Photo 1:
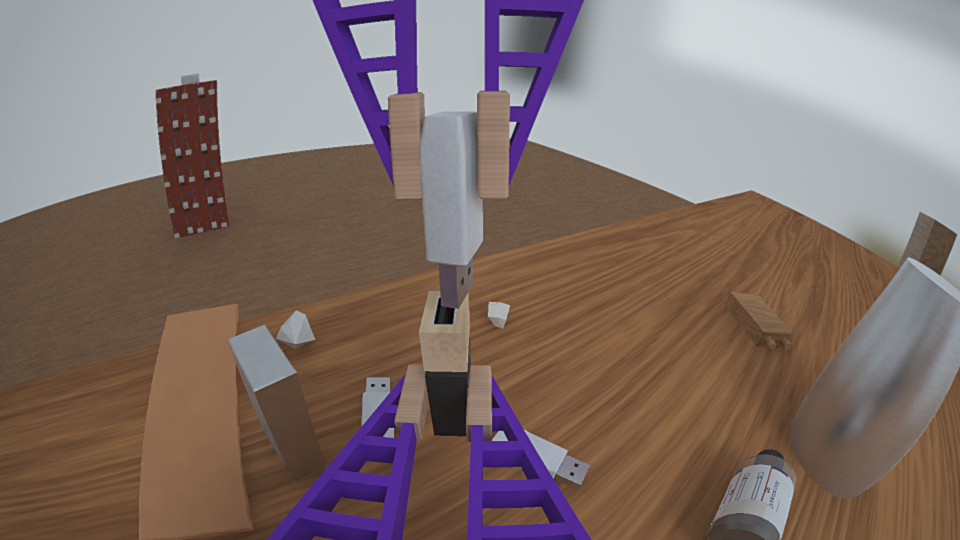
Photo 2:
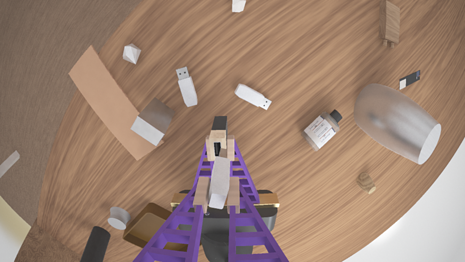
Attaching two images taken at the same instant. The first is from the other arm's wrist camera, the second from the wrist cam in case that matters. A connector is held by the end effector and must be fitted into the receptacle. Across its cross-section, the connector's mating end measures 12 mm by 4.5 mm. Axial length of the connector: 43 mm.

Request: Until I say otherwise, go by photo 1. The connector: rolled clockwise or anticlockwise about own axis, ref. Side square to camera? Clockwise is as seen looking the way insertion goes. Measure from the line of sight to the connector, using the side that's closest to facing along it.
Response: clockwise

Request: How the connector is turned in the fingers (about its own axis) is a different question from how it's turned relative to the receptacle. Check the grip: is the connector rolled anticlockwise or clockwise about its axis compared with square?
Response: clockwise

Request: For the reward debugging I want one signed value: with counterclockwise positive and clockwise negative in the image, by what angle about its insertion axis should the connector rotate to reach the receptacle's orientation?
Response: 15°

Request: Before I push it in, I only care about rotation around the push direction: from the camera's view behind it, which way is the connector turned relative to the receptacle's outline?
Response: Clockwise

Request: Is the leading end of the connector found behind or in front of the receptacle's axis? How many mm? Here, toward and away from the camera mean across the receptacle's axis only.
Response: in front, 2 mm

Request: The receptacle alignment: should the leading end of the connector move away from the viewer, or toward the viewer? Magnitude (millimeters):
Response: away, 2 mm

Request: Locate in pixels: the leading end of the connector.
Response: (457, 294)

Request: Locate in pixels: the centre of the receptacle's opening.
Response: (445, 310)

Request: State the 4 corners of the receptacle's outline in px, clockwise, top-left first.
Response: (438, 297), (456, 297), (453, 324), (433, 324)

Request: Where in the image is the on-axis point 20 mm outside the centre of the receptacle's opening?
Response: (440, 239)

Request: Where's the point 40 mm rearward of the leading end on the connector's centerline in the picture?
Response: (452, 130)

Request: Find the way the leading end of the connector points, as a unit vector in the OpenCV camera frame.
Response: [0.00, 0.88, 0.48]

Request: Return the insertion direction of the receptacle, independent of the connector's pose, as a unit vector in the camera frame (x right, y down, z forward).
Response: [0.00, 0.88, 0.48]

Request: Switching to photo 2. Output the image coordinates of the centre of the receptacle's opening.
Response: (217, 149)

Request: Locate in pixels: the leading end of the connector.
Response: (222, 155)

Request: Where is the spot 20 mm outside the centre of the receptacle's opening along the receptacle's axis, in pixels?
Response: (215, 166)

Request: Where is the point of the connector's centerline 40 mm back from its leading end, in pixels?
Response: (217, 196)

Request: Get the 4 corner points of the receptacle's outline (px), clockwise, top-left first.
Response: (213, 142), (220, 142), (221, 156), (215, 156)

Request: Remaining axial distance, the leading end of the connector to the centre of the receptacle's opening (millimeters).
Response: 6 mm

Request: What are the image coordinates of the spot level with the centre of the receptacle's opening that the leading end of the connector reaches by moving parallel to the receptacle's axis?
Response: (222, 150)

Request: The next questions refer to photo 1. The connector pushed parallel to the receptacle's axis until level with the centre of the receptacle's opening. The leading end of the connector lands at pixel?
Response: (458, 313)

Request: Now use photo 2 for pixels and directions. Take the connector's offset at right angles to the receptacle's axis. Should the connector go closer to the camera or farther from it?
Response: Closer
